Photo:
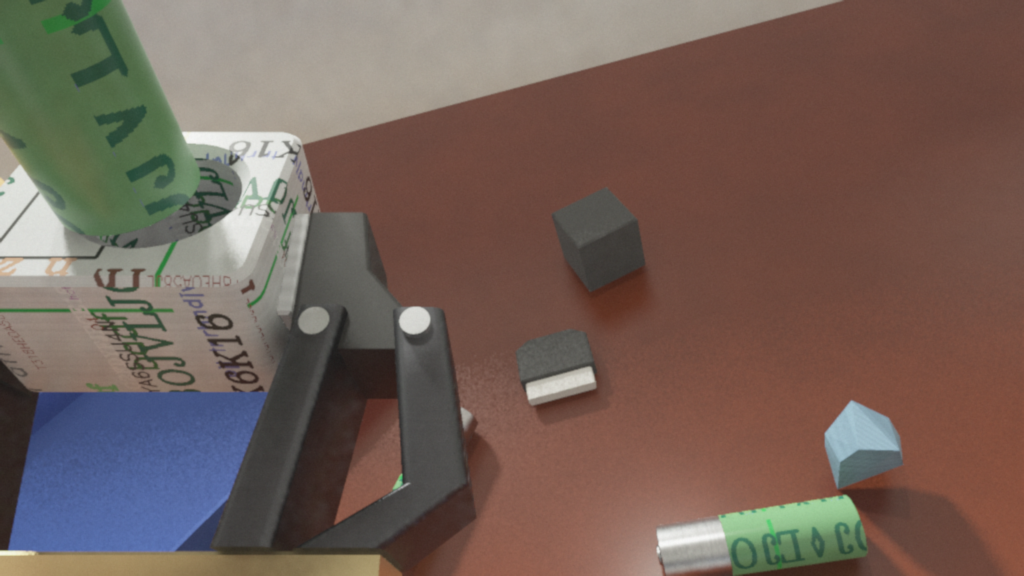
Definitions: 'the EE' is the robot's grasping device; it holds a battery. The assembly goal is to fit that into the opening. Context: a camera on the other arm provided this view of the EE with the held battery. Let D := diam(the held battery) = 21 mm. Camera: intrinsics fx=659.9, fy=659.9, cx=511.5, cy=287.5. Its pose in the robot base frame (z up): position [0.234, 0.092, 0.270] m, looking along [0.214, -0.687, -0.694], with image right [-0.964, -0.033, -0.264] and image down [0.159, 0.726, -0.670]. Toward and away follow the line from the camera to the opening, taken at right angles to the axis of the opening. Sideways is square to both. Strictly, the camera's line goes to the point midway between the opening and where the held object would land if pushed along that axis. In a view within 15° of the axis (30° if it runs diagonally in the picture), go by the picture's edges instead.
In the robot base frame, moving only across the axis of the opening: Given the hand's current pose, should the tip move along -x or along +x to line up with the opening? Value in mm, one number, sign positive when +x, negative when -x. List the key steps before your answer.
Move right ≈ 4.2 mm, along [-0.77, -0.60, -0.22]
Move farther from the camera ≈ -0.8 mm, along [0.58, -0.80, 0.15]
x: 4.2 × -0.77 + -0.8 × 0.58 = -3.7 mm
Answer: -3.7
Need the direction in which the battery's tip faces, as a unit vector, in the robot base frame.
[0.24, -0.01, -0.97]
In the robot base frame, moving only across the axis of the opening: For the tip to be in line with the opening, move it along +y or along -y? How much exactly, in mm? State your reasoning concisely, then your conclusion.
Move right ≈ 4.2 mm, along [-0.77, -0.60, -0.22]
Move farther from the camera ≈ -0.8 mm, along [0.58, -0.80, 0.15]
y: 4.2 × -0.6 + -0.8 × -0.8 = -1.9 mm
Answer: -y, 1.9 mm
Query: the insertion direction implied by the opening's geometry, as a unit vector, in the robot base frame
[0.26, 0.01, -0.96]
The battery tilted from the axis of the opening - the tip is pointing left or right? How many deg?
Right, 2 deg
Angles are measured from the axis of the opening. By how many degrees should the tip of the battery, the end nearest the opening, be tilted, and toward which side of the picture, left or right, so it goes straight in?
2° to the left
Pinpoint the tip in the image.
(131, 192)
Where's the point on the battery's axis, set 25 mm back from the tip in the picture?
(43, 38)
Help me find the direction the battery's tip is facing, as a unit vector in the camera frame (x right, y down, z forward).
[0.03, 0.68, 0.73]
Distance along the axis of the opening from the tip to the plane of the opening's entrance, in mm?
1.2 mm
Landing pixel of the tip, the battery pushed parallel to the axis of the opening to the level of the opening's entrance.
(134, 198)
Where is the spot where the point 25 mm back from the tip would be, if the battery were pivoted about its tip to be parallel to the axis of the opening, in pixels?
(49, 36)
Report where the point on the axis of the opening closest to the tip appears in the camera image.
(160, 185)
